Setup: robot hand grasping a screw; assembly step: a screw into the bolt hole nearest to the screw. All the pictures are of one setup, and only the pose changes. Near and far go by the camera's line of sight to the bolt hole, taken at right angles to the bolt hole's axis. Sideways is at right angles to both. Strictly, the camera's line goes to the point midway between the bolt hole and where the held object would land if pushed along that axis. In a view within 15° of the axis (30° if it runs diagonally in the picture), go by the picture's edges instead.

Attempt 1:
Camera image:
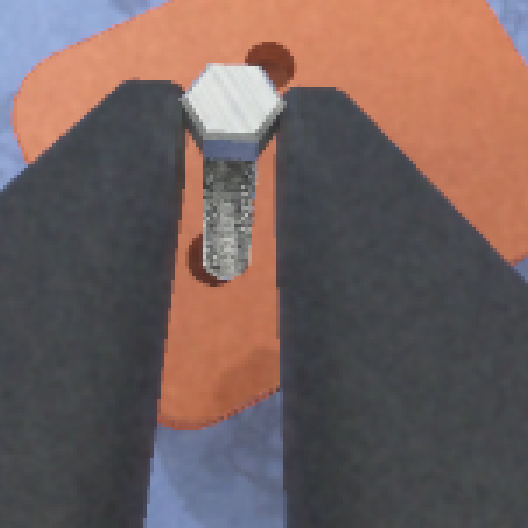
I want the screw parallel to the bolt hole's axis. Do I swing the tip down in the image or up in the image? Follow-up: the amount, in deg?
Up, 18.3°

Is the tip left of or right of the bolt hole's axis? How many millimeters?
Right, 0.6 mm

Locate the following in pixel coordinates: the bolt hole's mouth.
x=213, y=258

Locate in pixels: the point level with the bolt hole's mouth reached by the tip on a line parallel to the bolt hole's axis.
x=219, y=285

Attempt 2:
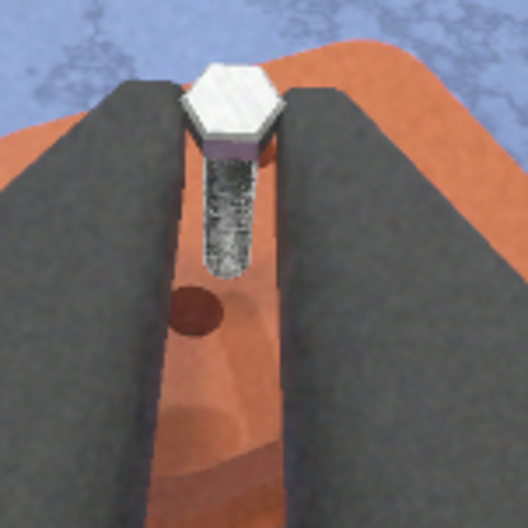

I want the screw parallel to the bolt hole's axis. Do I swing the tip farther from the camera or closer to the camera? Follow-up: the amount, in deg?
Closer, 13.0°

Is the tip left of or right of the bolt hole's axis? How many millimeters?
Right, 2.6 mm

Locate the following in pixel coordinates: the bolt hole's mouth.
x=192, y=311

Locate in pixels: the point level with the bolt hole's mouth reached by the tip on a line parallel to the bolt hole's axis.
x=221, y=287

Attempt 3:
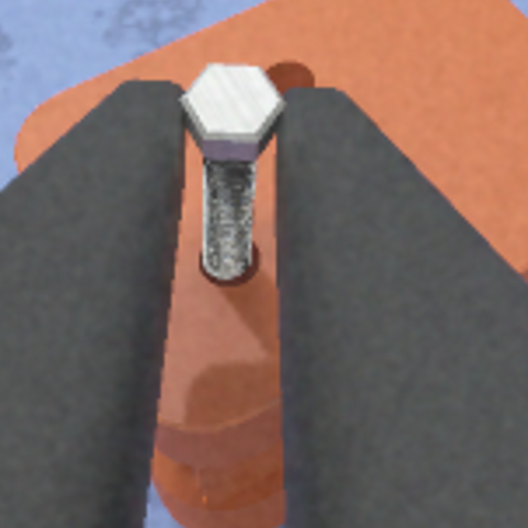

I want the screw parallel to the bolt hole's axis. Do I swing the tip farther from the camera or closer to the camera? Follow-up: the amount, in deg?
Closer, 7.1°

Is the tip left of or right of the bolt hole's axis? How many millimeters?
Left, 0.3 mm

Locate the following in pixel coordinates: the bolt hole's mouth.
x=229, y=260

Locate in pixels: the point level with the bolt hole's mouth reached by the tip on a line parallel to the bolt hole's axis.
x=227, y=261

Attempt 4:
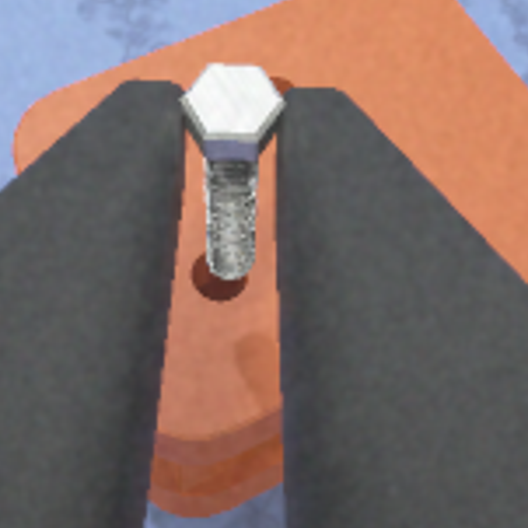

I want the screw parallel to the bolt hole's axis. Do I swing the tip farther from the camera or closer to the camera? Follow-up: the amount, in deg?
Farther, 0.1°

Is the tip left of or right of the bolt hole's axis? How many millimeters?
Right, 1.1 mm

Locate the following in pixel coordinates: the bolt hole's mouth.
x=219, y=274

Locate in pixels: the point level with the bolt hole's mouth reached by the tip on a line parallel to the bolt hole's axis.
x=228, y=306

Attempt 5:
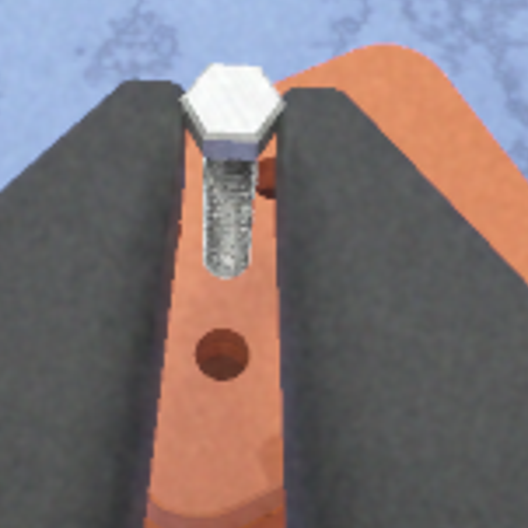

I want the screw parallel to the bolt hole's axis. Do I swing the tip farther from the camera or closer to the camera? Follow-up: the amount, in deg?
0.0°

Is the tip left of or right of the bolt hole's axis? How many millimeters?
0.0 mm

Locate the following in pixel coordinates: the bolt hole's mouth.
x=222, y=354

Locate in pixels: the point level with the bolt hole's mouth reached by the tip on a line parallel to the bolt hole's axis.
x=222, y=354

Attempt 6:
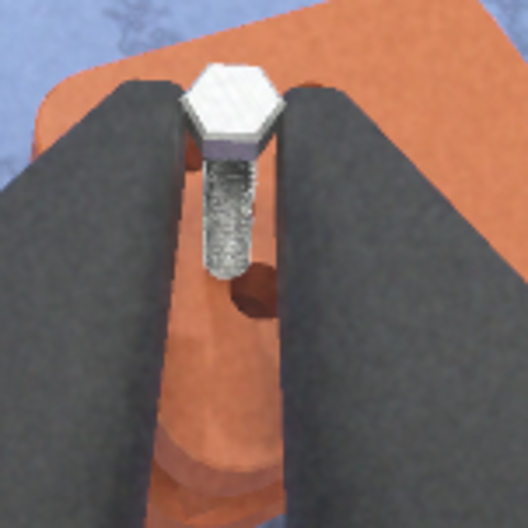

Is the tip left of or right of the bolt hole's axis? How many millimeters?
Left, 4.5 mm

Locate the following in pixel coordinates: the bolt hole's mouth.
x=259, y=290

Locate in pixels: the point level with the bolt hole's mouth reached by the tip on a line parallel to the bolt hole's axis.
x=223, y=265
